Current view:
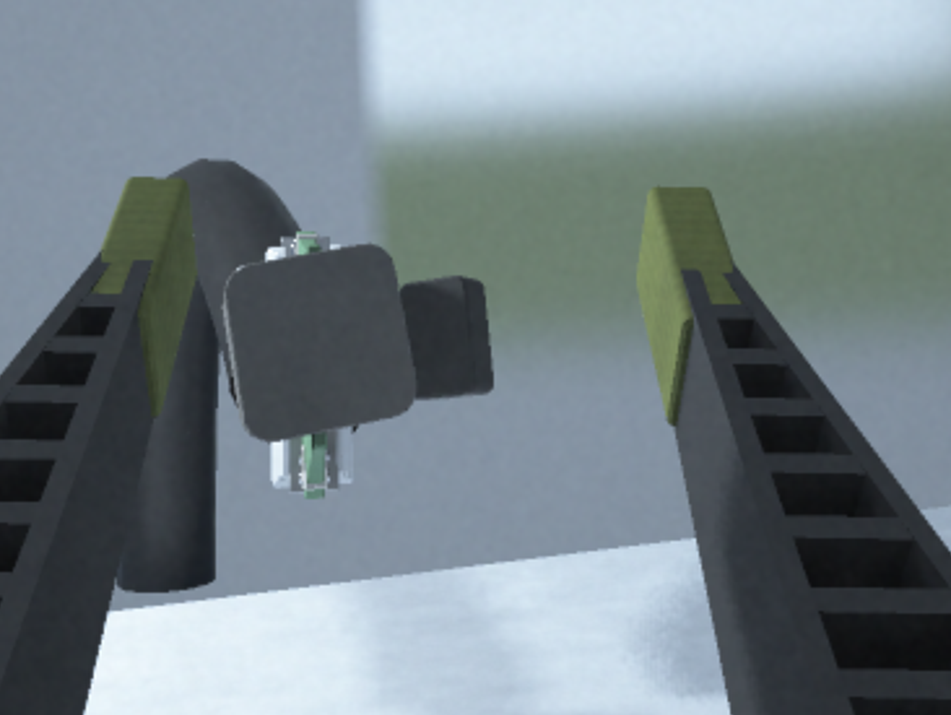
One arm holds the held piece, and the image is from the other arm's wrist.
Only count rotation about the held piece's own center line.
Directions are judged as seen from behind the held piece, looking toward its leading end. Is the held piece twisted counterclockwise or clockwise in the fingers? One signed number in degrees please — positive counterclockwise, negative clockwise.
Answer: -7.9
